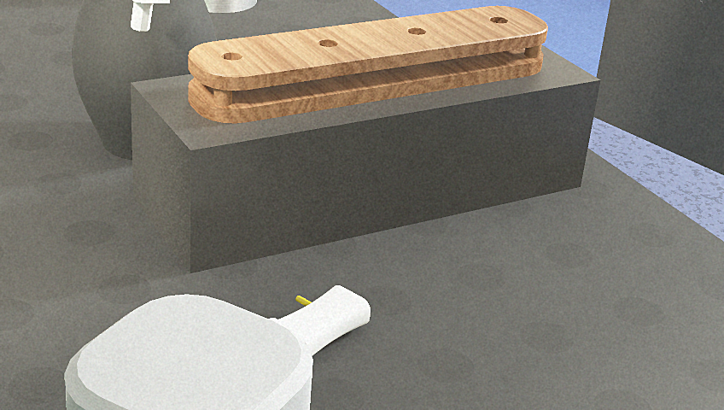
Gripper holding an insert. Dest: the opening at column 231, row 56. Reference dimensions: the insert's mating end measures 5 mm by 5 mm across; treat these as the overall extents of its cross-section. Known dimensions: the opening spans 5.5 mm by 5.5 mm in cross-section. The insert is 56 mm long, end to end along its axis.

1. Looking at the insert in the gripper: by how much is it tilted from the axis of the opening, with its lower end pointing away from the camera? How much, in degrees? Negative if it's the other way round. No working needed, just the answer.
-3
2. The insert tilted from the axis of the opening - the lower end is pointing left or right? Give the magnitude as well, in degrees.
left, 8 degrees
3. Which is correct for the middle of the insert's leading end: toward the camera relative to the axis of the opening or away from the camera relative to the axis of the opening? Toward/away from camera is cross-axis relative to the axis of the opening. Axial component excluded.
away
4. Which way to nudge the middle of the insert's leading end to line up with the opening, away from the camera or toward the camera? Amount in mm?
toward, 15 mm
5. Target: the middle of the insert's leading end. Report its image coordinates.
x=139, y=28
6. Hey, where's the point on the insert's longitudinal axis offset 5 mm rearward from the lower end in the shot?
x=142, y=11
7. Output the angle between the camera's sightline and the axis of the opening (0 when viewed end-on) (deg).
67 degrees
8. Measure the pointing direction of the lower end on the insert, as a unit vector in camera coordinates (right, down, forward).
[-0.21, 0.89, 0.41]
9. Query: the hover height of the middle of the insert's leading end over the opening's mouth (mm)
2 mm
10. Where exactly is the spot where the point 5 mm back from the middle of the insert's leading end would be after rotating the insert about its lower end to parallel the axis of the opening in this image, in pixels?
x=139, y=11
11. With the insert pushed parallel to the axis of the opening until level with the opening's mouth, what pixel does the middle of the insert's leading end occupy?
x=140, y=33
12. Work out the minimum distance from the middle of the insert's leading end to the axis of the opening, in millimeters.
30 mm
